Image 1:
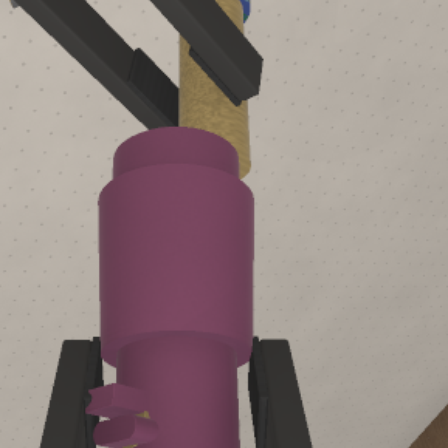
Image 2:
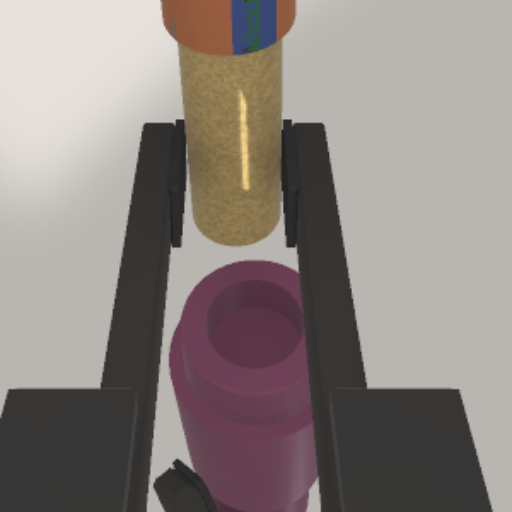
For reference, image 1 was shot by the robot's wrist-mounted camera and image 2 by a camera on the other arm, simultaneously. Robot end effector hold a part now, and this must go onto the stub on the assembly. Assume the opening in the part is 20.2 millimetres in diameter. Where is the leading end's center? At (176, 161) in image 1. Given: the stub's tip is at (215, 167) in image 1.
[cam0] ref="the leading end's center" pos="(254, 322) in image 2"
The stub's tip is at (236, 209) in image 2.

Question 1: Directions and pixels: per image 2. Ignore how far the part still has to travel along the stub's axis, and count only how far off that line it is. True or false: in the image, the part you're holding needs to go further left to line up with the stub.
True

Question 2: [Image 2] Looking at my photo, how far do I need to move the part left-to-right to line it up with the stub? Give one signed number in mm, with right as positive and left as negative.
-3.1 mm

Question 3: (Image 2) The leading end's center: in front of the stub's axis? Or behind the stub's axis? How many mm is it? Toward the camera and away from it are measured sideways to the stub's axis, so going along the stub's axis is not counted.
In front, 21.4 mm

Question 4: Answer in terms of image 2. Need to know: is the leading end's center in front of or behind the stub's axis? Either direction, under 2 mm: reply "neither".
In front
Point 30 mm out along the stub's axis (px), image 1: (218, 268)
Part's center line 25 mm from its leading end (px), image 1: (176, 253)
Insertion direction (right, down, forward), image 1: [0.00, -0.90, 0.44]
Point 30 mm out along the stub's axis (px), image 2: (239, 290)
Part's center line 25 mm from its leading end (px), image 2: (256, 385)
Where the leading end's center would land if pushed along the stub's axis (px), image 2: (254, 295)
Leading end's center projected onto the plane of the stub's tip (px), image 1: (175, 128)

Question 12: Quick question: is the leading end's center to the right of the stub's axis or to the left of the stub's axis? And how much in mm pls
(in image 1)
Left, 10.0 mm

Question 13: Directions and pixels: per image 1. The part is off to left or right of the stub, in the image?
Left
